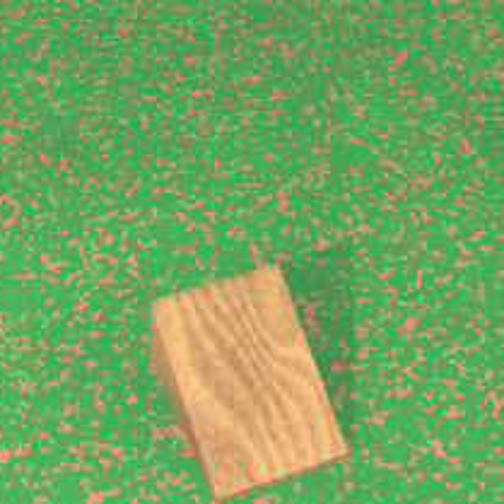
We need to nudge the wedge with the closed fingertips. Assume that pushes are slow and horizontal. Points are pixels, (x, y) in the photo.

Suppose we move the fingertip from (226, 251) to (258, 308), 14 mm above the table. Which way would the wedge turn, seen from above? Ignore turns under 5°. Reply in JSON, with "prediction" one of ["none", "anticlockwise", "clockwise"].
{"prediction": "clockwise"}
